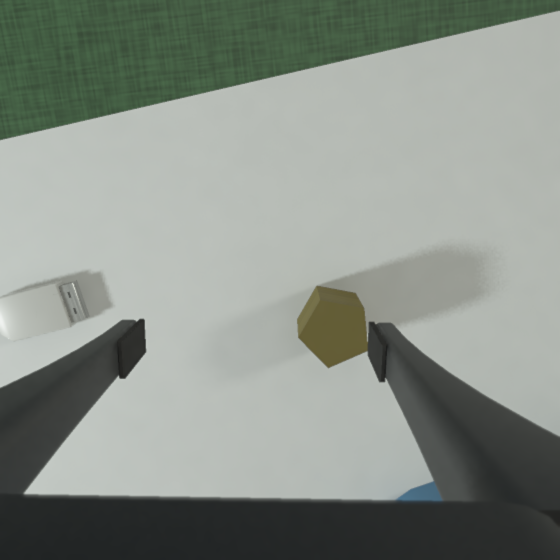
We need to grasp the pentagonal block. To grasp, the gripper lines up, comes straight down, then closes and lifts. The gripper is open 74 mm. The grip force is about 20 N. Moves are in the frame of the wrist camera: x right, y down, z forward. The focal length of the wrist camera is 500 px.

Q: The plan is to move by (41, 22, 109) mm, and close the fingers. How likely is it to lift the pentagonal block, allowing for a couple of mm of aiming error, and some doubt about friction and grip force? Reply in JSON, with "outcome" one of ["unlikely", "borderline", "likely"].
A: {"outcome": "unlikely"}

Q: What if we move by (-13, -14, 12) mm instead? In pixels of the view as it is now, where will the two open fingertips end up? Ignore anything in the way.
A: (118, 293) and (325, 295)

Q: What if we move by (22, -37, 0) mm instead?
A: (212, 225) and (435, 227)

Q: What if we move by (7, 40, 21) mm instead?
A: (180, 435) and (377, 438)

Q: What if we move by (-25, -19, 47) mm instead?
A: (117, 277) and (290, 279)

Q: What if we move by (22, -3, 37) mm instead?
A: (224, 317) and (405, 319)

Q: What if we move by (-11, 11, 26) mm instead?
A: (133, 357) and (326, 359)

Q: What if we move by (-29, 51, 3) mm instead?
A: (63, 483) and (280, 486)
